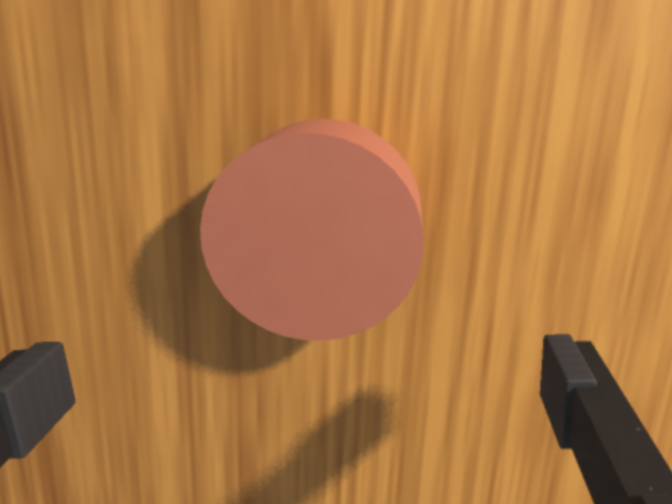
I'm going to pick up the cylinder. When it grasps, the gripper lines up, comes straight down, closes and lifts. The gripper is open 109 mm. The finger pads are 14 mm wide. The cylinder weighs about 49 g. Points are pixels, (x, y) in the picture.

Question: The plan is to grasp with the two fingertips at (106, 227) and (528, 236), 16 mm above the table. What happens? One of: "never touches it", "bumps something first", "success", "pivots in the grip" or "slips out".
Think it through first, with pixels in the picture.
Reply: Way in: clear.
The fingers overlap it by 8 mm from their tips.
Width at the pads: 53 mm
Once gripped, the pads press on it head-on.
Weight: about 49 g
Center of mass: (320, 226), 0 mm horizontally from the middle of where it's gripped
The pads can hold that.
Answer: success
